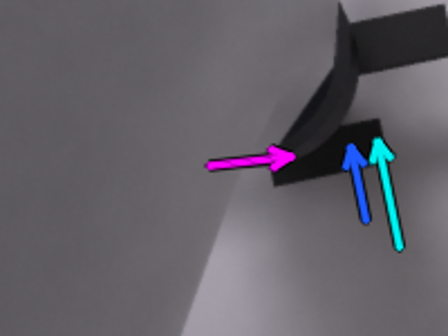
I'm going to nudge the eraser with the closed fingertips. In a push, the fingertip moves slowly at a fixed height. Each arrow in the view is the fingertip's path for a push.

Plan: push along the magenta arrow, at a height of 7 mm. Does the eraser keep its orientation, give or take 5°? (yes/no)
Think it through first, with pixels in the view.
The push goes from (210, 165) to (290, 156).
In the view, it goes mostly right.
The center of mass is at (328, 152).
The push's line passes through the center of mass.
Pushing right, through the center of mass, slides it with almost no turn.
Answer: yes
